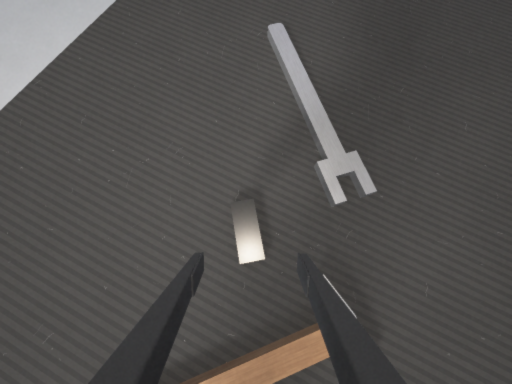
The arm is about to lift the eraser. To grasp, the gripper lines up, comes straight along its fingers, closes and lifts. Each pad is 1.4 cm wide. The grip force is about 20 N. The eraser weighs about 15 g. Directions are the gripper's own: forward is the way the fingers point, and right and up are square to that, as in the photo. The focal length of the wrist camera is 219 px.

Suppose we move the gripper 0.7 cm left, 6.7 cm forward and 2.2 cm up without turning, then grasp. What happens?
The fingers miss it, and close on air.

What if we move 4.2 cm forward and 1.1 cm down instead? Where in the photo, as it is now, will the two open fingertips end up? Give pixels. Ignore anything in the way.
[214, 248] and [287, 248]
